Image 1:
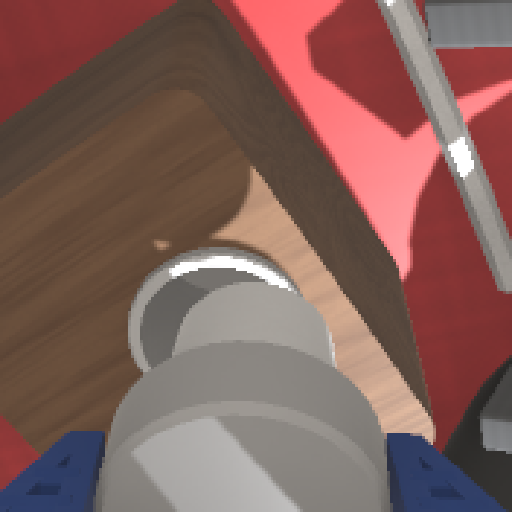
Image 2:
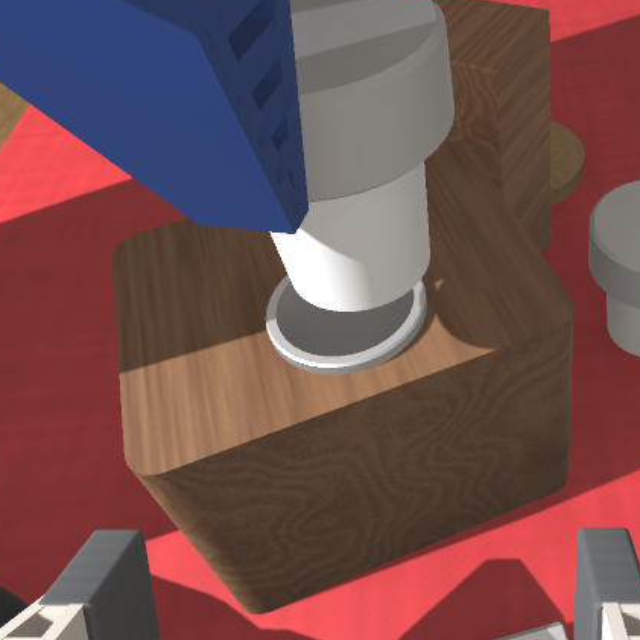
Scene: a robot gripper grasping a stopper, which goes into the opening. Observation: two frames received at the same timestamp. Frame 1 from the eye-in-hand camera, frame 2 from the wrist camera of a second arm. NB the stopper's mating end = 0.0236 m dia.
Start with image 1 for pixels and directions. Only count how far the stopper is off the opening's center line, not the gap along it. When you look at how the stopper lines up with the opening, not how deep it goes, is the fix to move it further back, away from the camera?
Yes
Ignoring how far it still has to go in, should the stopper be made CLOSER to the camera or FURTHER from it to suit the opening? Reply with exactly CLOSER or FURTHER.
FURTHER
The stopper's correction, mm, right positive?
-5.3 mm
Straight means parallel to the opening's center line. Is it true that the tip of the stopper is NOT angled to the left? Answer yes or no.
yes
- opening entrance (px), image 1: (218, 336)
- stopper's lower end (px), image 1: (254, 350)
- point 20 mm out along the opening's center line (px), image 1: (214, 411)
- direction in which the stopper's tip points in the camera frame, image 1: [0.05, -0.65, 0.76]
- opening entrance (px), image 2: (345, 301)
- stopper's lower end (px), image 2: (360, 260)
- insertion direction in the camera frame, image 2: [0.09, 0.70, 0.71]
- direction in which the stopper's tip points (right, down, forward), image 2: [0.08, 0.73, 0.68]
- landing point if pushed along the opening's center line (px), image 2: (378, 330)
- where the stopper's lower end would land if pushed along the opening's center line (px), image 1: (254, 291)
